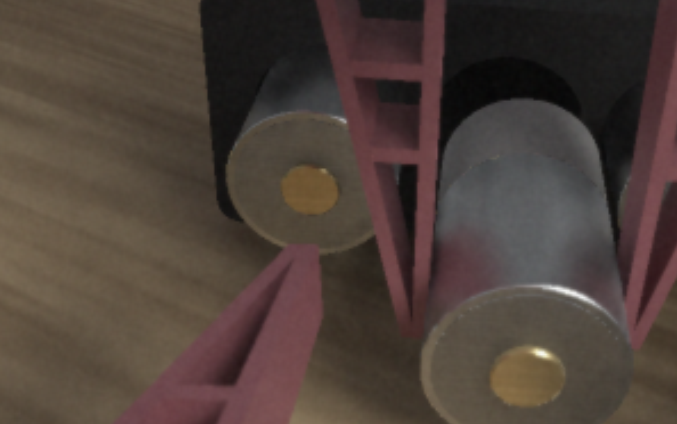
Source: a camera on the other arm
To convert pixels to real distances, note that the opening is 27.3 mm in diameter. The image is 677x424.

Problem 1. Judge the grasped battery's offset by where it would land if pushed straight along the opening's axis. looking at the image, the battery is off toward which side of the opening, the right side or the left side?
the right side
